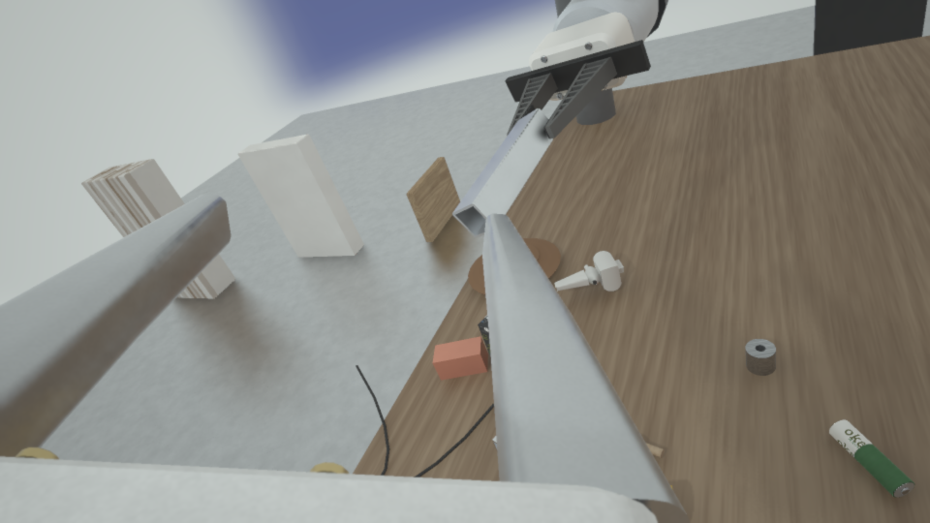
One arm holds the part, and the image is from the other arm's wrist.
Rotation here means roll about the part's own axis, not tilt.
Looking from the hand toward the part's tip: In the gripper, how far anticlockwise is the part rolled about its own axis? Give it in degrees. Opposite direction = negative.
-17

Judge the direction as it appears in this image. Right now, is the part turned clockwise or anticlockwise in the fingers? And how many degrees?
Anticlockwise, 17°
